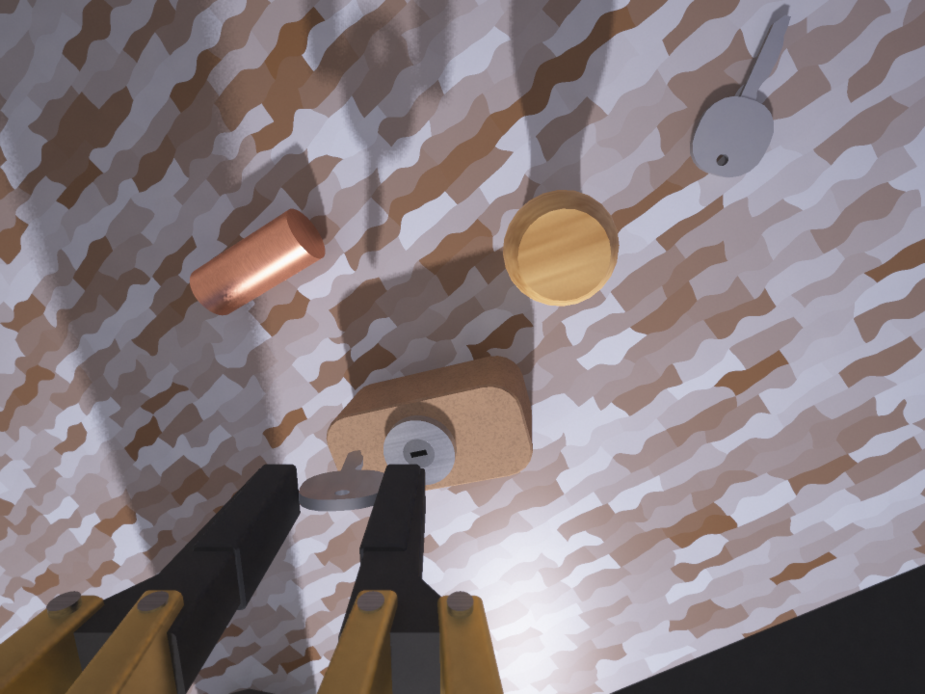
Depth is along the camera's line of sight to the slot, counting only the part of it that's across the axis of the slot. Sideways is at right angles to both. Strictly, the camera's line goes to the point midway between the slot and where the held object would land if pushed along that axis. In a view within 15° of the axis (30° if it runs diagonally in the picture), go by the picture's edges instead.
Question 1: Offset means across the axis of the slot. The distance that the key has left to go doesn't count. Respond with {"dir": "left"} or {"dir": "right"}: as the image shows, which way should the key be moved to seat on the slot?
{"dir": "right"}
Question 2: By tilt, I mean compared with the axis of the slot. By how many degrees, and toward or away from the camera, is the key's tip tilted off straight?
20 degrees, away from the camera.
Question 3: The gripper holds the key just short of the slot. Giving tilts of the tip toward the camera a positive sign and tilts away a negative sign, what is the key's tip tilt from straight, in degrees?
-20°
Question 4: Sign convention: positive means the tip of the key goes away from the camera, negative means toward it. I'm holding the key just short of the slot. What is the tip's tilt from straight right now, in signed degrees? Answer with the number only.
20
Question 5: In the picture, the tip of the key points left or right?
left
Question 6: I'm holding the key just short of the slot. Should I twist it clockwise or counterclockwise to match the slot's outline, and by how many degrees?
Counterclockwise, 16 degrees.
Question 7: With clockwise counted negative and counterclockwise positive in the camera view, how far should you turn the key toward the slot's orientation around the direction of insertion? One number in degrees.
+16°
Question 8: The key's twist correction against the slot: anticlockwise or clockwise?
The twist correction is anticlockwise.
